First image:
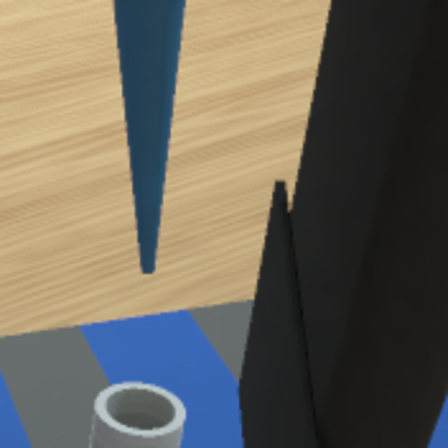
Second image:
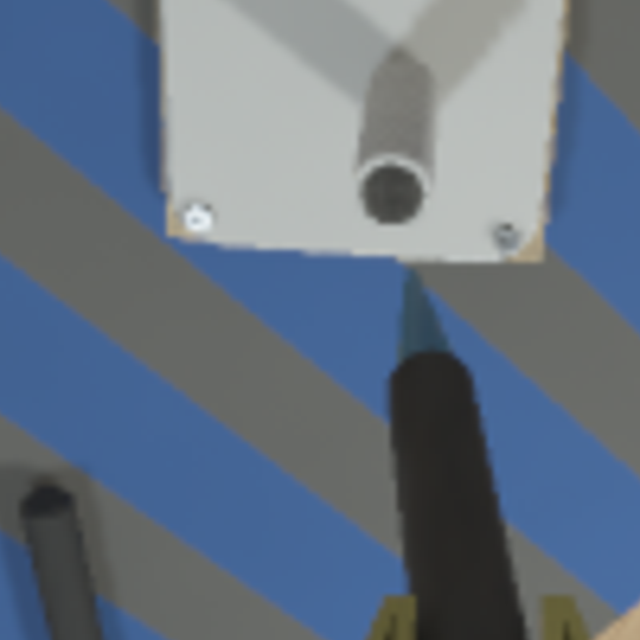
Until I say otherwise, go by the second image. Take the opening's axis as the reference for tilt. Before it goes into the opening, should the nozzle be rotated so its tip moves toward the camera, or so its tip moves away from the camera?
It should be rotated so its tip moves toward the camera.
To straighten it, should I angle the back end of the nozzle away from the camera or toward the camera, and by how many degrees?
Away from the camera, 5.7 degrees
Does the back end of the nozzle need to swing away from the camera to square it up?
Yes
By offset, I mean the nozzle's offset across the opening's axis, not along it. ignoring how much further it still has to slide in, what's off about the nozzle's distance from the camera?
it's too far
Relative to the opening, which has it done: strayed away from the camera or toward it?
away
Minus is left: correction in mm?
-4 mm
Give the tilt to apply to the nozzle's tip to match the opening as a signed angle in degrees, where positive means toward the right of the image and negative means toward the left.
+4.9°
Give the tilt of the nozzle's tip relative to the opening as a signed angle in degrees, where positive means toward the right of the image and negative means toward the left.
-4.9°
